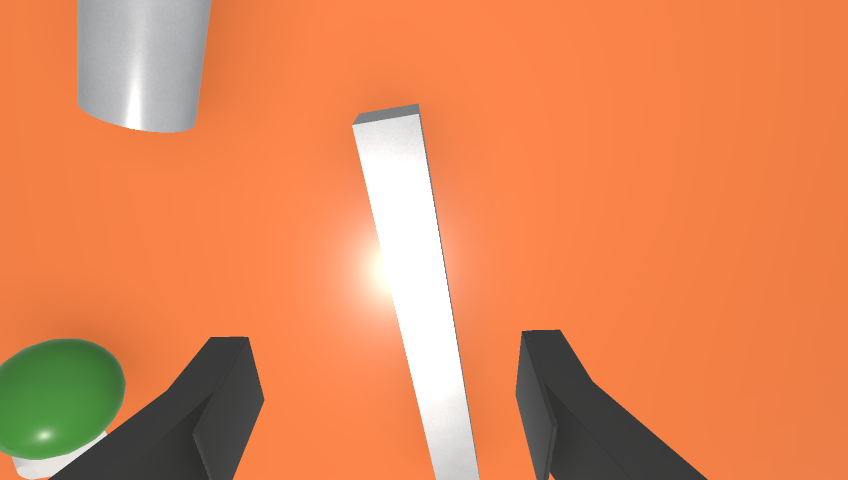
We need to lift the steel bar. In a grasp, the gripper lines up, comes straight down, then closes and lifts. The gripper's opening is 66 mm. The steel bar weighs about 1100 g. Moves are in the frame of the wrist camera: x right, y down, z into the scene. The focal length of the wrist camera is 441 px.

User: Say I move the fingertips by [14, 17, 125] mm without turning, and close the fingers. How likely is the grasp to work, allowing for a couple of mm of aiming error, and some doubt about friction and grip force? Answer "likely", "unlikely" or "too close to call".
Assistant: too close to call

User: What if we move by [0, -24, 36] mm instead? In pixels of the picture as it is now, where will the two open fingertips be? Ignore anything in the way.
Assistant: [298, 265] and [495, 260]
